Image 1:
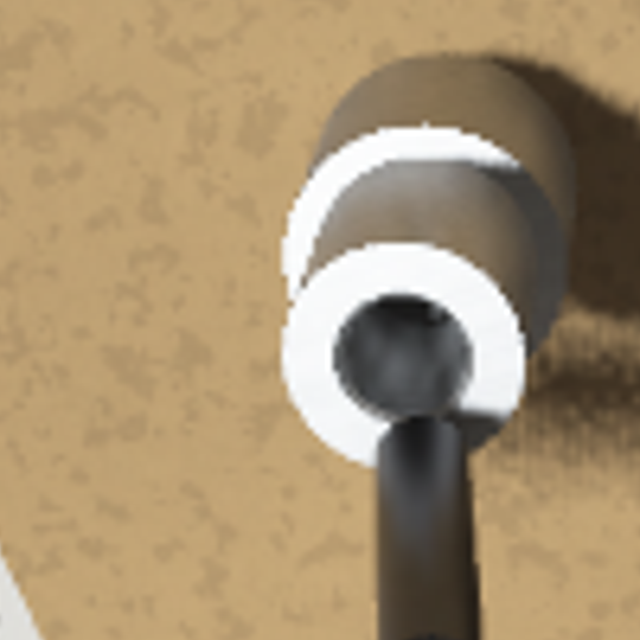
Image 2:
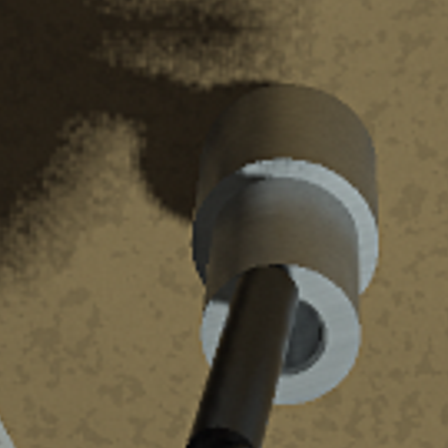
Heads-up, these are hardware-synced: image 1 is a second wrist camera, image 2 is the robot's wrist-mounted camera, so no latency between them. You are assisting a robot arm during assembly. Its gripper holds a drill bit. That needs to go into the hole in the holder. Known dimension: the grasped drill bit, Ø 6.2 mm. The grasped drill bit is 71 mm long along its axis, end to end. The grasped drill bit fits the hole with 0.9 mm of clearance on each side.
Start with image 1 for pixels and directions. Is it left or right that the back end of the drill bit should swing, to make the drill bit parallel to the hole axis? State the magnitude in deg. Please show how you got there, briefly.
Leading end at (421, 456)
20 mm back along its center line: (428, 594)
If it were straight, that would be at (395, 582)
The difference has a component of 34.7 px right
At about 17.01 px/mm, that's 34.7 / 17.01 = 2.0 mm
Its back end leans asin(2.0 / 20) = 6° that way, so its leading end points left
=> left, 6°
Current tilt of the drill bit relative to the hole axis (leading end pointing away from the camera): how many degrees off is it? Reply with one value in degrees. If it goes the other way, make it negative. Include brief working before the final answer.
If it were straight, the drill bit would be seen about 22° from end-on
It's seen about 24° from end-on
Its back end leans 24 - 22 = 2° away from the camera, so its leading end points toward the camera
=> -2
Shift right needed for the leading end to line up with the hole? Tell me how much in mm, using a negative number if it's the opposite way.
-2.5
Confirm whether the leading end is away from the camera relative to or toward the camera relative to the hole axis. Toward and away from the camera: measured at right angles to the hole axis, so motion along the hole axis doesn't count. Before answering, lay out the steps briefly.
Image 1: leading end at (421, 456), hole at (403, 359)
Image 2: leading end at (267, 292), hole at (280, 336)
Let g be the gap along the axis, d the offset away from image 1's camera, and s the offset to the right in image 1
s ≈ 2.5 mm
In image 1 it looks 5.7 mm out along the axis: 0.35 g + 0.93 d - 0.01 s = 5.7
In image 2 it looks -4.0 mm out along the axis: 0.49 g - 0.86 d - 0.16 s = -4.0
Solving: g = 2.1 mm, d = 5.4 mm
=> away
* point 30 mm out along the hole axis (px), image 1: (359, 545)
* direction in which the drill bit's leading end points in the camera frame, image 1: [-0.10, -0.50, 0.86]
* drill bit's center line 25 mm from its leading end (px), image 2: (231, 421)
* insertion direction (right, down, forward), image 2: [0.00, -0.59, 0.81]
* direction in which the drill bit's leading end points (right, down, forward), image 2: [0.10, -0.55, 0.83]
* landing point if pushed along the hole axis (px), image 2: (268, 282)
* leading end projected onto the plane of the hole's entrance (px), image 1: (424, 444)
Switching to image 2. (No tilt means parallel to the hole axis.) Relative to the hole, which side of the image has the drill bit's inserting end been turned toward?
Right
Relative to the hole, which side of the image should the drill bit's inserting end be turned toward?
Left
